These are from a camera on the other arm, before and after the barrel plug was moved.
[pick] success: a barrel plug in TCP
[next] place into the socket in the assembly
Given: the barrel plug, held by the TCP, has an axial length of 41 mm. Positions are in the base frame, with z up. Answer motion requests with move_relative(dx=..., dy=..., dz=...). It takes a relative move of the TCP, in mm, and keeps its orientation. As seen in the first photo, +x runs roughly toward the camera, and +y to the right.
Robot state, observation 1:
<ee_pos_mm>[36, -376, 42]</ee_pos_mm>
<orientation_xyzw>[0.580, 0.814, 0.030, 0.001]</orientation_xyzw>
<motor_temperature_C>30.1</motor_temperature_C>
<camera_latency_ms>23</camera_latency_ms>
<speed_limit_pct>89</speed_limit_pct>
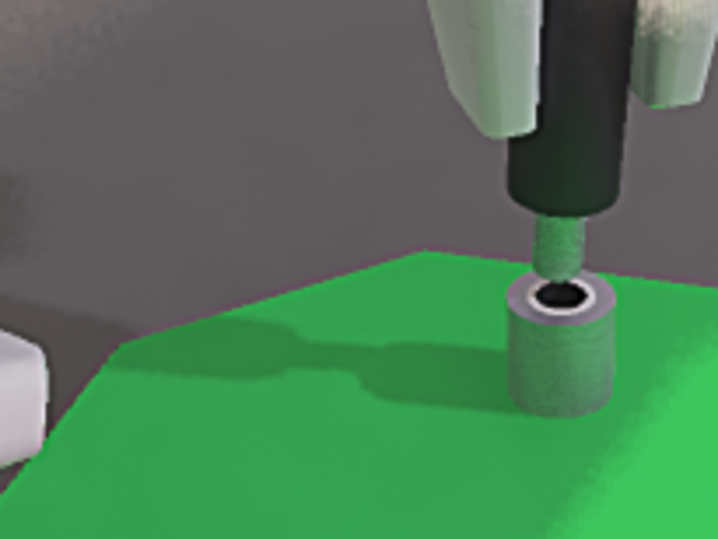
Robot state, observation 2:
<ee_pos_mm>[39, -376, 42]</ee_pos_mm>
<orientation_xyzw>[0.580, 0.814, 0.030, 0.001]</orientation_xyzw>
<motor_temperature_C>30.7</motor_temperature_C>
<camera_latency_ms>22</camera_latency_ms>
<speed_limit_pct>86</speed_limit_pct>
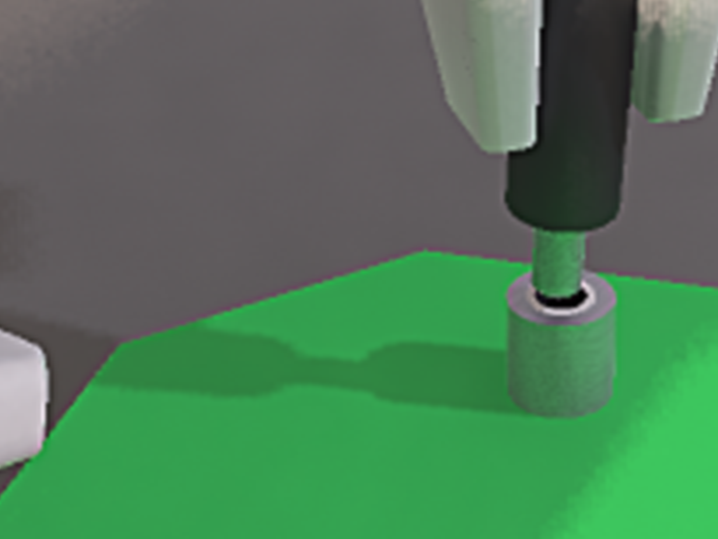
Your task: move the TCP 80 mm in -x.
move_relative(dx=-80, dy=0, dz=0)

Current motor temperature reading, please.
30.7 C
